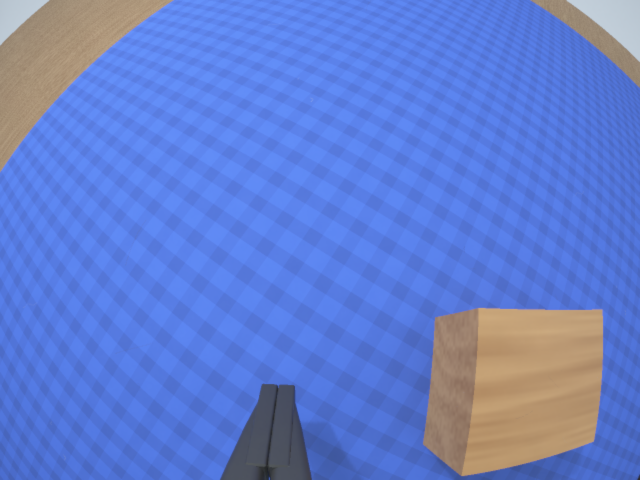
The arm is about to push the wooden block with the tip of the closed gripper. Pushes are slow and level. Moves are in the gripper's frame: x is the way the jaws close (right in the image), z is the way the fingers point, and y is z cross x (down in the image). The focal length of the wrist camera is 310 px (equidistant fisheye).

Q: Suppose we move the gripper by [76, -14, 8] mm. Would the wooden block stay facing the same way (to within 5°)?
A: No
